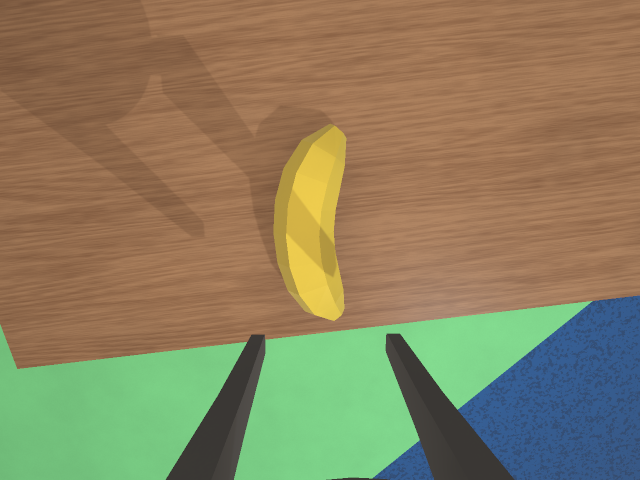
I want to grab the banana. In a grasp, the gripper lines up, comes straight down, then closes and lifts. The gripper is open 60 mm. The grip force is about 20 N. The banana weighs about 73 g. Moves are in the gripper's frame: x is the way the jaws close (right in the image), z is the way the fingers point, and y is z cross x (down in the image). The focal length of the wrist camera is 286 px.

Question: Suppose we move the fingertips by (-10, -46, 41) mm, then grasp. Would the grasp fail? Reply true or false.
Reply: false

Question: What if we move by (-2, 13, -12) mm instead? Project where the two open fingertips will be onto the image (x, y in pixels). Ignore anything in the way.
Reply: (257, 382) and (386, 380)
